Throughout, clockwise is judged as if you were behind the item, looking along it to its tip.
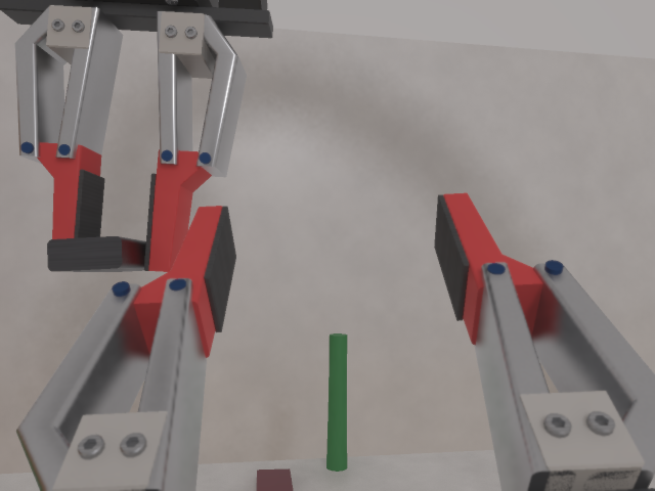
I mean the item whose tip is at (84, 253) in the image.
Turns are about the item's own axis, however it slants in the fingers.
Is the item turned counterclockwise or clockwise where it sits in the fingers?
Clockwise
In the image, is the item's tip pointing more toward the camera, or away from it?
Toward
